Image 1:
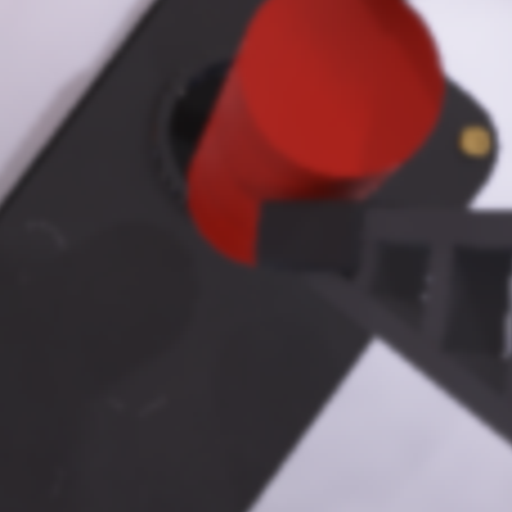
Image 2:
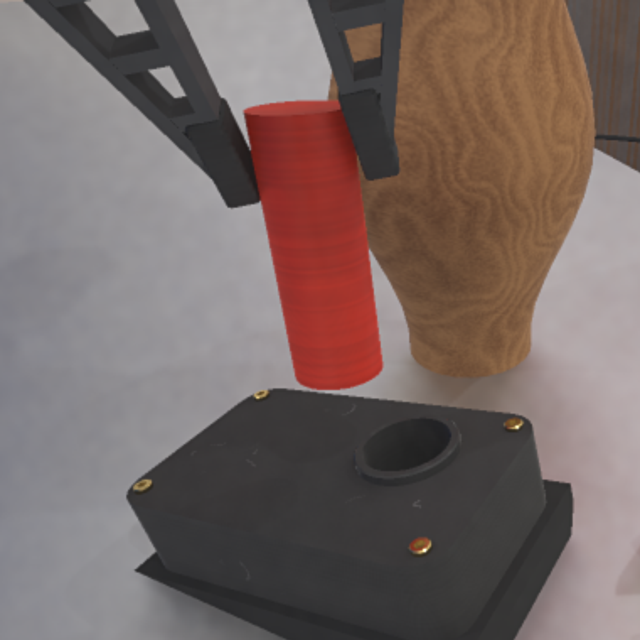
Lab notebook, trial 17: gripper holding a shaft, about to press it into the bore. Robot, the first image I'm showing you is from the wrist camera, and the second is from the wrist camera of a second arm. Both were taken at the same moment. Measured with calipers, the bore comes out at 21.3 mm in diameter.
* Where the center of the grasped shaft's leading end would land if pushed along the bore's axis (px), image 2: [367, 452]
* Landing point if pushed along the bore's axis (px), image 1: [240, 200]
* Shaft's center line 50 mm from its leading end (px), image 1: [338, 82]
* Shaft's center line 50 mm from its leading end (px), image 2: [300, 124]
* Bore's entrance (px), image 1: [243, 134]
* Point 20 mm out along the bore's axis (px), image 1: [261, 120]
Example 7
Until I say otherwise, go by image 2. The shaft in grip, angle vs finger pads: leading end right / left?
Left
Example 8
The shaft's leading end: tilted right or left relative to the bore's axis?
Left
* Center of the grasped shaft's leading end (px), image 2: [339, 369]
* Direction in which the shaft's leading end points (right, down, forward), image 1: [-0.22, 0.09, 0.97]
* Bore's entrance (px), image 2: [406, 443]
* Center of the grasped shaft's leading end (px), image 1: [261, 192]
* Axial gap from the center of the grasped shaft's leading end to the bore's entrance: 22 mm
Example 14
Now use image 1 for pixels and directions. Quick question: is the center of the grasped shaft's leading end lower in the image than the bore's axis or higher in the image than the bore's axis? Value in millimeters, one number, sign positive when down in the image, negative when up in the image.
9
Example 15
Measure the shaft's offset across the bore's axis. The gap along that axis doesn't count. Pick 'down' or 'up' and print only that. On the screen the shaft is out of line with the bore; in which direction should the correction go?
up
